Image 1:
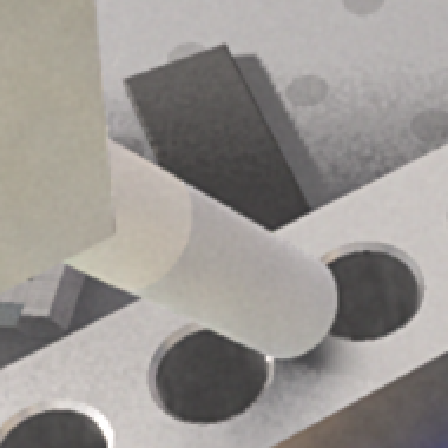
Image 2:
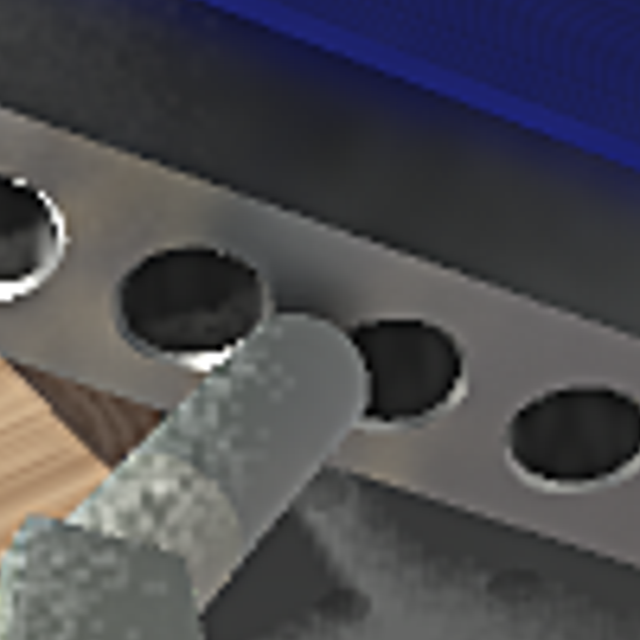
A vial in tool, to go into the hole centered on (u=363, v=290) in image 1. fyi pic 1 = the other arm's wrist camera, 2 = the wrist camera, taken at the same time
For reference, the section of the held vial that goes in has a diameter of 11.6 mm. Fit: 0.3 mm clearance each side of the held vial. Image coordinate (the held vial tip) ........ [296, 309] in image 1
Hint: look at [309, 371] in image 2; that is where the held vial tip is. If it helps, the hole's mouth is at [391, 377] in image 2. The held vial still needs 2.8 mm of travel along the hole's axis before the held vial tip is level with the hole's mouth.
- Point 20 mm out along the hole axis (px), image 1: [344, 171]
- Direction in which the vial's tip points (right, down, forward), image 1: [0.50, 0.29, 0.82]
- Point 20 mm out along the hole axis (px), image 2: [410, 553]
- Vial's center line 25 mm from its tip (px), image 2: [175, 518]
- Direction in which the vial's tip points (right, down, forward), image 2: [0.45, -0.38, 0.81]
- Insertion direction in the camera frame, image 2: [0.00, -0.64, 0.77]
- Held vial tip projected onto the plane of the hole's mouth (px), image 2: [308, 348]
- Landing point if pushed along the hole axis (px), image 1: [299, 323]

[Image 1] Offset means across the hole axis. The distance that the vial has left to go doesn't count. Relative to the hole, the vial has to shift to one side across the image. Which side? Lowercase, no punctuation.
right

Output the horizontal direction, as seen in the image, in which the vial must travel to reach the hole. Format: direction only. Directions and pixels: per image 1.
right

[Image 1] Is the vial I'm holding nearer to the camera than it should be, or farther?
It's nearer than it should be.

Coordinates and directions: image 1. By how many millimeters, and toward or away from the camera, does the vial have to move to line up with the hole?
2.9 mm away from the camera.

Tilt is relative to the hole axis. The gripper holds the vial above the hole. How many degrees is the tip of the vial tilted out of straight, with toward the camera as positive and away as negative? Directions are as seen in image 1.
-10.4°

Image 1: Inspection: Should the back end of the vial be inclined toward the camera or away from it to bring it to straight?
The back end should be inclined 10.4° away from the camera.

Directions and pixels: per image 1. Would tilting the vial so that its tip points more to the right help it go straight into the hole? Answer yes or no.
no

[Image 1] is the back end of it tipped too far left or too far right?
left

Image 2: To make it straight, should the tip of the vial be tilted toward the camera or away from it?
The tip should be tilted 17.5° toward the camera.
